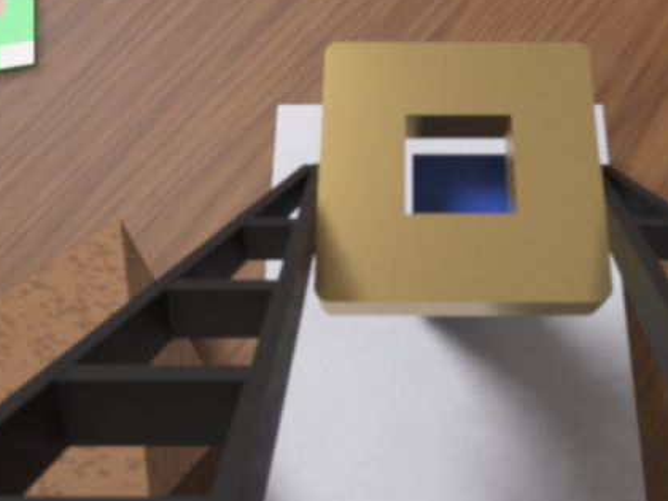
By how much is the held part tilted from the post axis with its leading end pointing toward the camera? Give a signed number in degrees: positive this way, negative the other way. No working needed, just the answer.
0
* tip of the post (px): [460, 197]
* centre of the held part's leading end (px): [456, 185]
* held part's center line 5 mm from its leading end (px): [458, 173]
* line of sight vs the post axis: 21 degrees
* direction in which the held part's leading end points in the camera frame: [0.00, 0.40, 0.92]
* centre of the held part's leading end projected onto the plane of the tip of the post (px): [455, 193]
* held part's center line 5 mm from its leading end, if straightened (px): [458, 173]
